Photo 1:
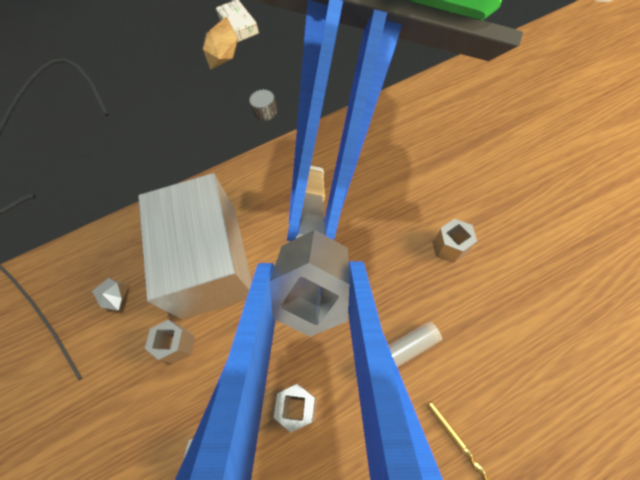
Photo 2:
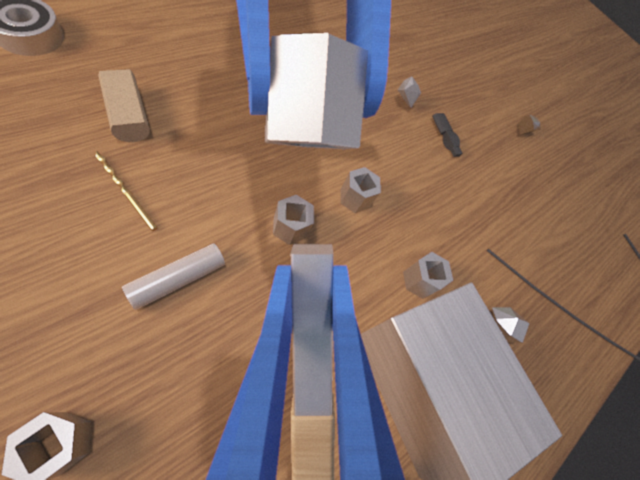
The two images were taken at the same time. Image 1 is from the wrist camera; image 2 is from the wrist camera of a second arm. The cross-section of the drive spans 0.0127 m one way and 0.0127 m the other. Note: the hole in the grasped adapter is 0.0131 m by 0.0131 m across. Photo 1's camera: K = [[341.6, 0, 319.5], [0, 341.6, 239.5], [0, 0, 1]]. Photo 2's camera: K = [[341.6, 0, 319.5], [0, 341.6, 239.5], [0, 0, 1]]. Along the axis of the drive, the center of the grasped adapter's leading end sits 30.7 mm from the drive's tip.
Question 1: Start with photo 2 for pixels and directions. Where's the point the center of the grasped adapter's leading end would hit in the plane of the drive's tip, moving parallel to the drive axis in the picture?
(311, 258)
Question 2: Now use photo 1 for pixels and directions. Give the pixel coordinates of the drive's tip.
(309, 248)
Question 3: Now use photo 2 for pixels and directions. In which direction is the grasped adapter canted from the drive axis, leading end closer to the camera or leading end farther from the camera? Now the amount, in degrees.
0.0 degrees
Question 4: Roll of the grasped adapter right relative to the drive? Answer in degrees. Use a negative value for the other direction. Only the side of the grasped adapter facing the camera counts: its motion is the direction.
-18.1
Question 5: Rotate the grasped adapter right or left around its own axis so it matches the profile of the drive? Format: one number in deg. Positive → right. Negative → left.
18.1
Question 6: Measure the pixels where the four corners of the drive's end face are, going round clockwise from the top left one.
(293, 244), (332, 244), (333, 254), (290, 254)
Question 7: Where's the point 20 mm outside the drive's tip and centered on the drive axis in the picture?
(312, 184)
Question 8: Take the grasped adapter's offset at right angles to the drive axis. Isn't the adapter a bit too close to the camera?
Yes
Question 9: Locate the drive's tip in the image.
(312, 249)
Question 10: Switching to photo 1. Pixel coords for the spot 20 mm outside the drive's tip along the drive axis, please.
(308, 273)
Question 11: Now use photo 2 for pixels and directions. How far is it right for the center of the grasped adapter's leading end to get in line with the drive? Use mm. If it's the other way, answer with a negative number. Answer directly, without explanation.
0.4
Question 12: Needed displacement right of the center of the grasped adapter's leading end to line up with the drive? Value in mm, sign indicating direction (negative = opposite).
0.4
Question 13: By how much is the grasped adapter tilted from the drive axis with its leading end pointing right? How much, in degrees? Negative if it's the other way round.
-3.9
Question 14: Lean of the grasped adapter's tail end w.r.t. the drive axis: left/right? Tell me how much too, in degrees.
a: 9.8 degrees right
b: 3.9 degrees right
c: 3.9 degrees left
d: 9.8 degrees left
b
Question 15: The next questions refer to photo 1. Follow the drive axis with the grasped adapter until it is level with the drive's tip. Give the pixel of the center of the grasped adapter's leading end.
(314, 226)
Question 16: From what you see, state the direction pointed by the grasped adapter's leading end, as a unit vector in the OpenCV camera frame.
[0.05, -0.44, 0.90]
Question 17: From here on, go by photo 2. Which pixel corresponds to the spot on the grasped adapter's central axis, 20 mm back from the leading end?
(315, 62)
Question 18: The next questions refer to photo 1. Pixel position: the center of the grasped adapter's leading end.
(314, 263)
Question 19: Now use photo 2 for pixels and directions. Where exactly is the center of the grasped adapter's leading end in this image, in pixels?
(310, 145)
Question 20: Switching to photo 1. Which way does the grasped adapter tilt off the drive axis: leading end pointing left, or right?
right
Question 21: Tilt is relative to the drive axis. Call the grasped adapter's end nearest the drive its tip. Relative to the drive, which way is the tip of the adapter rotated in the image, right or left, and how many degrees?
Right, 3.9 degrees
